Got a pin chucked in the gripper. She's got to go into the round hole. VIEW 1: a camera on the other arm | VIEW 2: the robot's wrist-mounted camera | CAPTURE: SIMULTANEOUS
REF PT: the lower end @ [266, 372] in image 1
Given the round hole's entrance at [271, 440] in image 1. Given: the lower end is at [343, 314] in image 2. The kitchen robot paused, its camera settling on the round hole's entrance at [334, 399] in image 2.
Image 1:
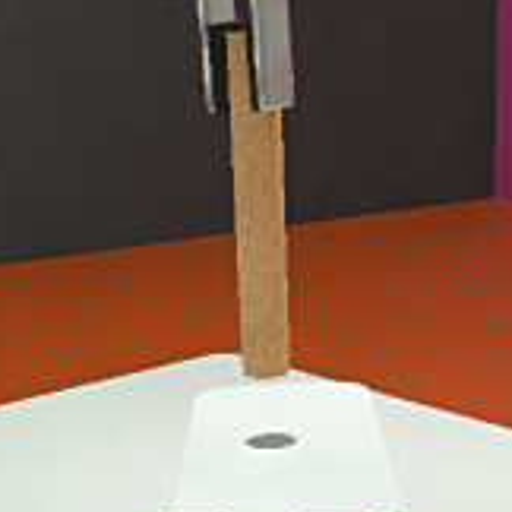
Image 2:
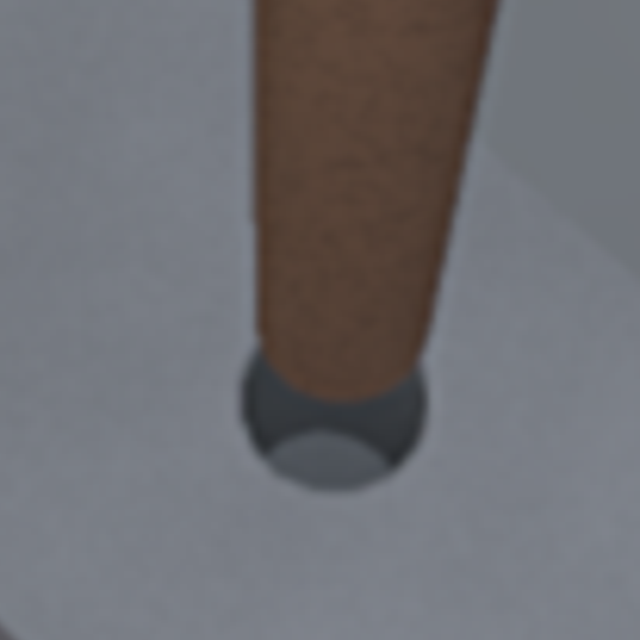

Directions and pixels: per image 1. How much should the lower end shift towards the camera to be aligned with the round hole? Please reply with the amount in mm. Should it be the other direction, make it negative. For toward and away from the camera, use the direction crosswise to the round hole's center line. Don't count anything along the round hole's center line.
-0.5

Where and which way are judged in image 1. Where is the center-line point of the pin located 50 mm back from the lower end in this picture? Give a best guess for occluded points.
[258, 183]

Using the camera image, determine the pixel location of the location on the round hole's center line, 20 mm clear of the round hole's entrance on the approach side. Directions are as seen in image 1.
[268, 369]

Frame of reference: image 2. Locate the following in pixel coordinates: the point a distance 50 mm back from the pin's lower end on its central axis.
[372, 32]

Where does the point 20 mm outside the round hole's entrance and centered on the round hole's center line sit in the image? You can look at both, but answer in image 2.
[343, 322]

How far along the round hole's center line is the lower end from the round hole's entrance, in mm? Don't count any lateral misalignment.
19.4 mm

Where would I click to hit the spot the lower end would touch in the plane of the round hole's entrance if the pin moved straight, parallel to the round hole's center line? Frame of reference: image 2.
[334, 390]

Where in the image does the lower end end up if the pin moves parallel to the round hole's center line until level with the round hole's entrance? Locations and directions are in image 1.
[269, 440]
